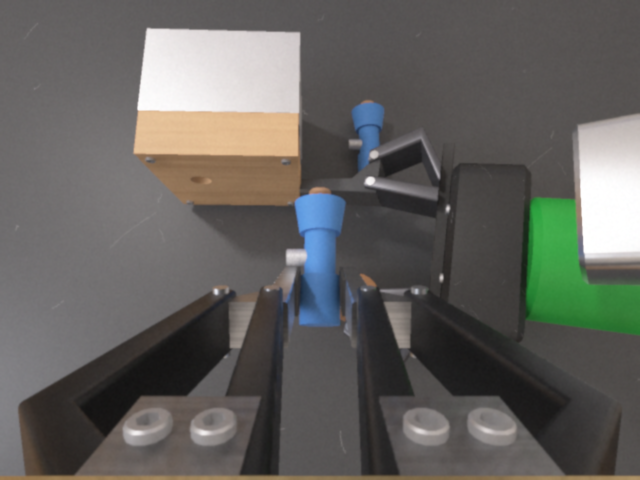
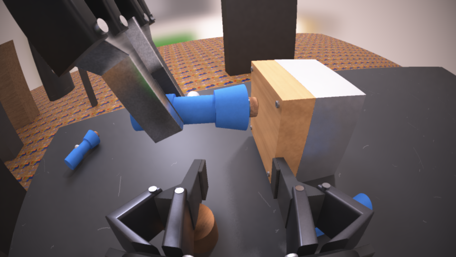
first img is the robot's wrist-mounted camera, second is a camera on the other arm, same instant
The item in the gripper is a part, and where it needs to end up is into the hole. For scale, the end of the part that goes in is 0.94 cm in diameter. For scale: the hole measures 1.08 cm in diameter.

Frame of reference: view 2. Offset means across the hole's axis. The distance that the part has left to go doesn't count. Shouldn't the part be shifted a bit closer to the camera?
No
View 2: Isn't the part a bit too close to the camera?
Yes
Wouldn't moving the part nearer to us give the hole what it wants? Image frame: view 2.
No
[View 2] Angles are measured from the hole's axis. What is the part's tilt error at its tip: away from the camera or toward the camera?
The tip is off by 2° away from the camera.
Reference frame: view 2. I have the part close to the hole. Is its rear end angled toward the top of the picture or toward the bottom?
Top
